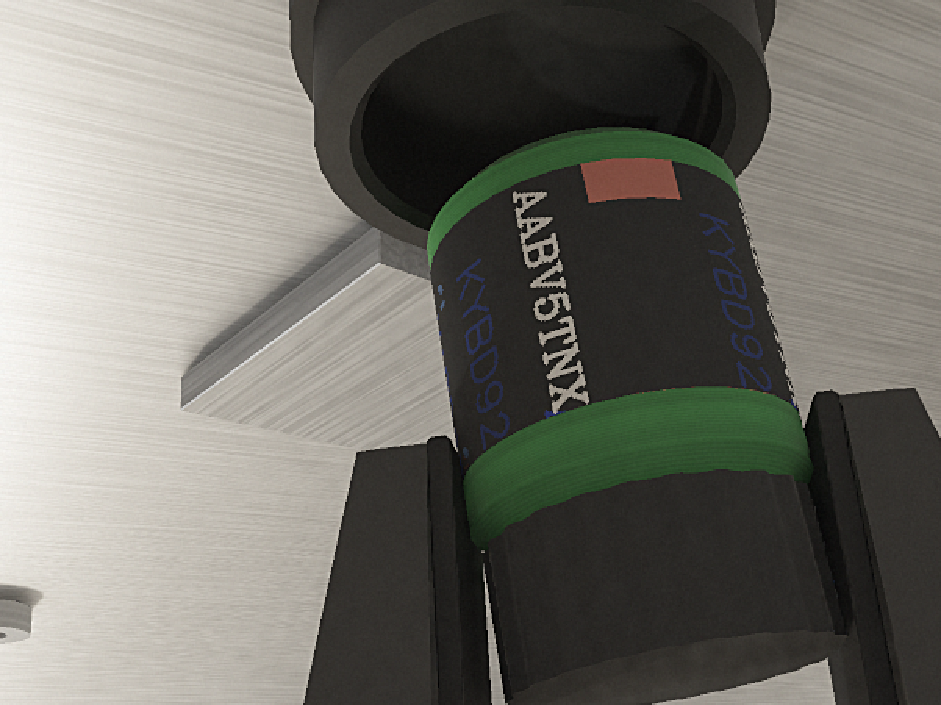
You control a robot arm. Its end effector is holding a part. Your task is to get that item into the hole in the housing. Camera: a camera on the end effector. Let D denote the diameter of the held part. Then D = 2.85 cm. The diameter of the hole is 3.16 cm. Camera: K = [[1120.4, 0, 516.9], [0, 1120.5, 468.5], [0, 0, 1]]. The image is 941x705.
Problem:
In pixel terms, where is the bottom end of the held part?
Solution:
(578, 214)
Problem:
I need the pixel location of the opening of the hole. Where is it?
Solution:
(542, 145)
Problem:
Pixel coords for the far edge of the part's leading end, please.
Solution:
(584, 280)
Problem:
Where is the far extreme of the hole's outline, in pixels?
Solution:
(554, 239)
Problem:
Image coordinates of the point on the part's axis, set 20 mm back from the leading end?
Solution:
(620, 412)
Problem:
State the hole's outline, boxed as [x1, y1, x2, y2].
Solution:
[362, 17, 722, 240]
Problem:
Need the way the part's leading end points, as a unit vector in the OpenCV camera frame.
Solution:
[-0.16, -0.92, 0.35]
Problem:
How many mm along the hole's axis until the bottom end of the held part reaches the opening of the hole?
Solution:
4 mm
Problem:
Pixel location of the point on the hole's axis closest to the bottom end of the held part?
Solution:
(546, 179)
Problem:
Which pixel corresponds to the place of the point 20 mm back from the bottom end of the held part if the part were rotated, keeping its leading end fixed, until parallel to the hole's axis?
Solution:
(600, 415)
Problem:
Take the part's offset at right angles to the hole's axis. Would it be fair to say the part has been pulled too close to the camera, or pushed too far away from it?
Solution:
pushed
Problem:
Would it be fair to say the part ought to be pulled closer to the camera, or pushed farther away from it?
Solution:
pulled
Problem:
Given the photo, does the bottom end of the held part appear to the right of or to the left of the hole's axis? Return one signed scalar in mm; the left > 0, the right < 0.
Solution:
-3
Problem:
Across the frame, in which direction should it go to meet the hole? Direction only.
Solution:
left
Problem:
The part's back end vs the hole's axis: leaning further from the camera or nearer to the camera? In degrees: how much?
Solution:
1° nearer
